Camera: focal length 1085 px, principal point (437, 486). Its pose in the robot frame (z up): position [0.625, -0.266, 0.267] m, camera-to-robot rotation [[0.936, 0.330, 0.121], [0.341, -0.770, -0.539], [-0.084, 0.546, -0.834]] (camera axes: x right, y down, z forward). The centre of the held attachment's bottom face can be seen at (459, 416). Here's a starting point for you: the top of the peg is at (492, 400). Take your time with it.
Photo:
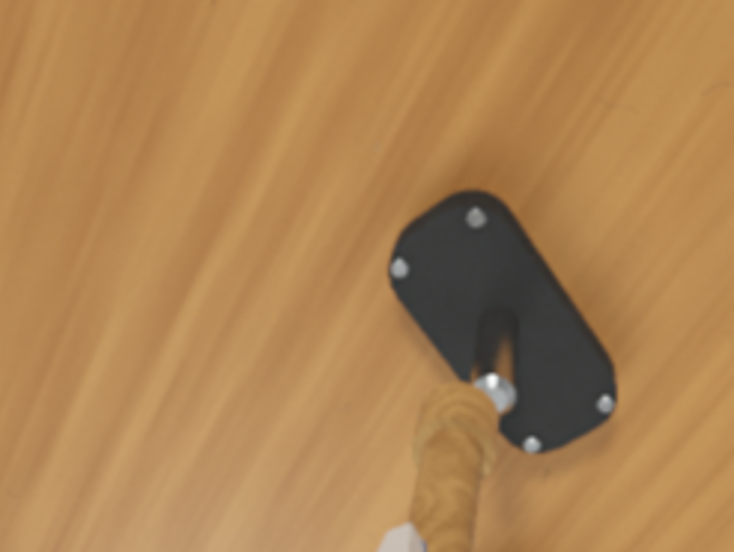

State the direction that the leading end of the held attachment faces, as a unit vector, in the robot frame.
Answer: [0.01, 0.02, -1.00]

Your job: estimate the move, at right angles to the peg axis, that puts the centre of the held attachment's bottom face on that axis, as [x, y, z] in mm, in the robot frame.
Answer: [6.9, 0.1, 0.0]
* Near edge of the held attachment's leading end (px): (462, 381)
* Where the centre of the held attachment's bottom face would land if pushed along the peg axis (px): (462, 389)
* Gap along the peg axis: 12.1 mm
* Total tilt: 1°
